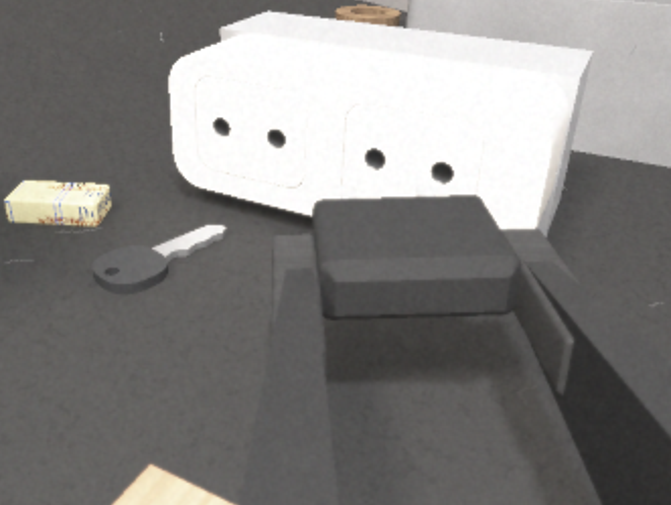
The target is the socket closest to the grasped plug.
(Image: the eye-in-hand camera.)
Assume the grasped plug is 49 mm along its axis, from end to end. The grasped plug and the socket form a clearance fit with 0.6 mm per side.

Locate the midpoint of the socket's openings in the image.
(407, 165)
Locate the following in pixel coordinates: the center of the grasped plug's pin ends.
(385, 190)
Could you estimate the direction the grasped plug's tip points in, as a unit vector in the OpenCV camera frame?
[-0.01, -0.44, 0.90]
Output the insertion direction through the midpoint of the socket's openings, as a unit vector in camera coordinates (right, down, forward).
[0.46, -0.40, 0.79]
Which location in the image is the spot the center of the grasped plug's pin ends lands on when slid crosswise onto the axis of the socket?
(385, 190)
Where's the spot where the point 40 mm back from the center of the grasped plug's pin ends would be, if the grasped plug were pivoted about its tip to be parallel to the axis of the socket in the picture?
(318, 263)
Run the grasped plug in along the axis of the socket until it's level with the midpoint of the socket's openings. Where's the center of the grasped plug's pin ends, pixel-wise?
(407, 166)
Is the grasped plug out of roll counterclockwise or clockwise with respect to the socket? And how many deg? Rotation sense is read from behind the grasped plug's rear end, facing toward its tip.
Counterclockwise, 2.9°
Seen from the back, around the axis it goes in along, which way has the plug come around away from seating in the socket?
Counterclockwise
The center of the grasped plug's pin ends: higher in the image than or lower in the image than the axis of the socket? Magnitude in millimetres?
Lower, 0.1 mm
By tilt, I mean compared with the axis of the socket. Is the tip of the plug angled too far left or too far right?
Too far left
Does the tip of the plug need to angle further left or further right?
Further right
